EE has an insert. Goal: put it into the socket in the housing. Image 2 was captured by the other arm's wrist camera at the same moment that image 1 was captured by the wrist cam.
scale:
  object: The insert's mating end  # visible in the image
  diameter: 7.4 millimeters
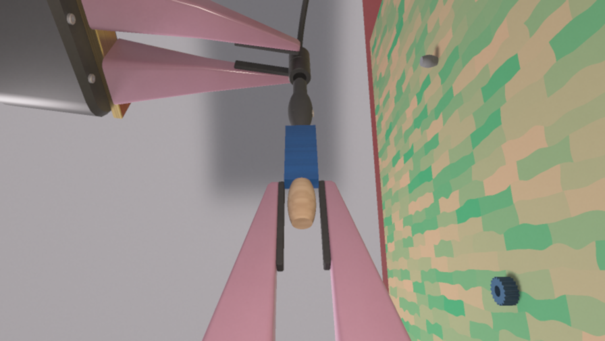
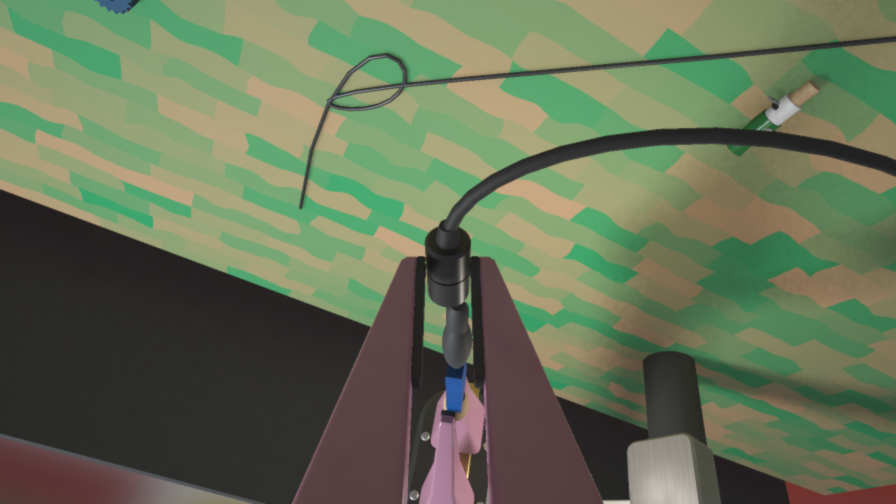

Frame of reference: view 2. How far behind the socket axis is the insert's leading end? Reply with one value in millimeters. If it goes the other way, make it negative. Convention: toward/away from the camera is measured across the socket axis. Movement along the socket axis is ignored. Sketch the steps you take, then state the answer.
View 2: tip at [457, 304], socket at [448, 290]
View 1: tip at [299, 81], socket at [299, 78]
Let g be the gap along the axis, d the offset away from view 2's camera, and s the offset to the right in view 2
s ≈ 2.8 mm
In view 2 it looks 4.4 mm out along the axis: 0.56 g - 0.83 d + 0.01 s = 4.4
In view 1 it looks 0.0 mm across the axis (right is positive): 0.99 d + 0.16 s = 0.0
Solving: g = 7.1 mm, d = -0.5 mm
Final answer: -0.5

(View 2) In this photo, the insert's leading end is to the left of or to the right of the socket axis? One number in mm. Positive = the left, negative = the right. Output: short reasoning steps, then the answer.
Tip at [457, 304], socket at [448, 290]
Gap along the axis ≈ 7.3 mm
Pushed straight in, it lands at [457, 291]
Its miss has a component of 9.4 px to the right
Scale that way ≈ 3.31 px/mm
Offset = 9.4 / 3.31 = 2.8 mm
Final answer: -2.8
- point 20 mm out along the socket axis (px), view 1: [300, 100]
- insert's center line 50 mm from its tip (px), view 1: [300, 147]
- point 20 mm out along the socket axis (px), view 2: [448, 323]
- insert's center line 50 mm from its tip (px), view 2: [456, 374]
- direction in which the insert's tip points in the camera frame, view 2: [-0.01, -0.62, -0.79]
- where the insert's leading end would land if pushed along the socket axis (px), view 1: [299, 73]
